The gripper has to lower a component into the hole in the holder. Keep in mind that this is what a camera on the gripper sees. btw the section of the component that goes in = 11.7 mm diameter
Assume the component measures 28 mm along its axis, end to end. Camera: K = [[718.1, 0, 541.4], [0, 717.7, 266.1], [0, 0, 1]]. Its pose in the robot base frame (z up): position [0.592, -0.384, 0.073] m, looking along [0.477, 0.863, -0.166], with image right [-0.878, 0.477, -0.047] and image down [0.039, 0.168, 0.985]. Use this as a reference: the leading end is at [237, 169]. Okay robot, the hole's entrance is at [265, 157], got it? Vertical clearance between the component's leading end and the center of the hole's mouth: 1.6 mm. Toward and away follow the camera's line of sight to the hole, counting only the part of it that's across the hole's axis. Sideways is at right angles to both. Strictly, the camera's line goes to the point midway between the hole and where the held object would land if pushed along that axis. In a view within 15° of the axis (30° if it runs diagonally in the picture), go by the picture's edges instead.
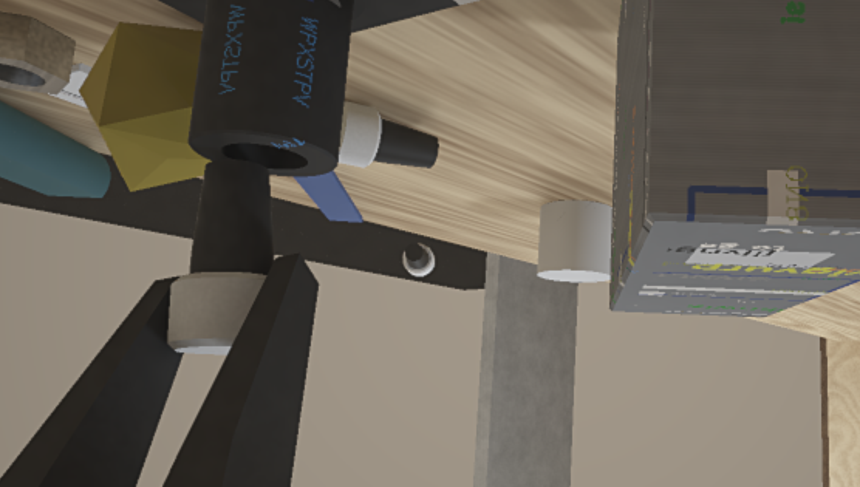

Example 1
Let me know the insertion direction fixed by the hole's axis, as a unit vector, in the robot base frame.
[0.00, 0.00, -1.00]
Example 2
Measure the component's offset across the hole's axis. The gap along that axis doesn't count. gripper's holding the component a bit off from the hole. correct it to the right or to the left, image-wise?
to the right
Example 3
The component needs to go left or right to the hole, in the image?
Right
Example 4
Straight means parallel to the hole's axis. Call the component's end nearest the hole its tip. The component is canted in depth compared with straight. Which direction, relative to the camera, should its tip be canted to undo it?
Toward the camera
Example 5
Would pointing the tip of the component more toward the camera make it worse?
No
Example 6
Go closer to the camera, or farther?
Closer.
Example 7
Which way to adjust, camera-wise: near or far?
Near.
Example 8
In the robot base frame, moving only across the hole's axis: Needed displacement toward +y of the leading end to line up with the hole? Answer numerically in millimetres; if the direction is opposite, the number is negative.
+0.5
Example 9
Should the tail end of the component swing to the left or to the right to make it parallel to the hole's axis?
left
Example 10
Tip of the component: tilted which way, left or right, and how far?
4° to the left
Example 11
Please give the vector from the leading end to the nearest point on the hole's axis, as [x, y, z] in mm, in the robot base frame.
[-5.3, 0.5, 0.0]
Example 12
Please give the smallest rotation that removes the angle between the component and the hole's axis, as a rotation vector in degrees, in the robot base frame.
[1, 5, 0]
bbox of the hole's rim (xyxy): [220, 143, 307, 169]
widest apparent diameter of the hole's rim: 88 px
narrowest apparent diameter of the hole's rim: 23 px
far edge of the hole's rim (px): [263, 167]
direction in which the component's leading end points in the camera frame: [-0.04, -0.98, 0.20]
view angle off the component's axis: 72°
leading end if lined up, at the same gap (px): [264, 166]
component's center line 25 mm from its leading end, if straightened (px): [218, 328]
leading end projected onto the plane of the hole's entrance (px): [239, 159]
